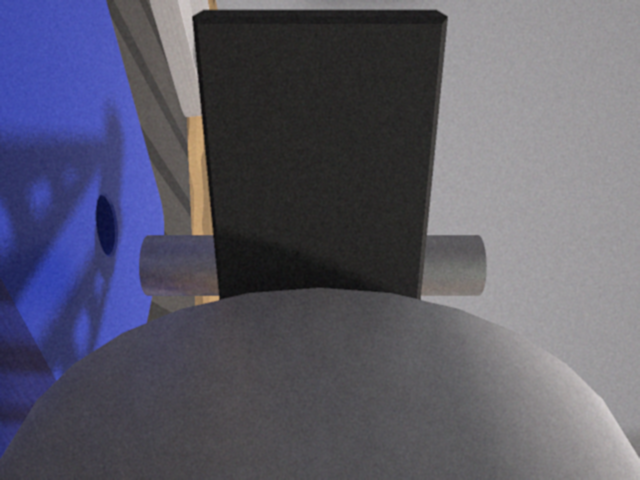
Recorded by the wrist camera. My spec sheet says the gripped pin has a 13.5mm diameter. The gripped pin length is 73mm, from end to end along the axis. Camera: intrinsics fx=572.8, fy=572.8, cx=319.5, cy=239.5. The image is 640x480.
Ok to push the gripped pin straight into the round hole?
Not yet. Tilt the gripped pin's tail end 5.3° toward the top of the picture and 2.1° away from the viewer, pivoting on its tip. Shift the gripped pin 10.0 mm toward the top of the picture and 5.4 mm away from the viewer. Then push it straight in.

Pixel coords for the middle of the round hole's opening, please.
[107, 224]

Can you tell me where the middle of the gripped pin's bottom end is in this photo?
[148, 265]

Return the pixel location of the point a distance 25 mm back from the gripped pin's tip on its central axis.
[260, 265]

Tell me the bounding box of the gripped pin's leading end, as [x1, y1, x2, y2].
[138, 235, 157, 295]

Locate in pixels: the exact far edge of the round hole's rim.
[117, 225]

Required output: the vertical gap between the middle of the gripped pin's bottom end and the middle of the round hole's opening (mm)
9.8

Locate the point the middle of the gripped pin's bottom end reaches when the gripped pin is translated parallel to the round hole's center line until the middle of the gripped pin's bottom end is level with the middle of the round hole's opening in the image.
[104, 269]

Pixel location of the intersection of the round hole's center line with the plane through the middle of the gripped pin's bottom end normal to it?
[150, 220]

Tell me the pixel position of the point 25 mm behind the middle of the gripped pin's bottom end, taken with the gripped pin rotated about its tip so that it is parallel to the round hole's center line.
[260, 254]

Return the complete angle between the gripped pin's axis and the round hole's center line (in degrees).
5.7
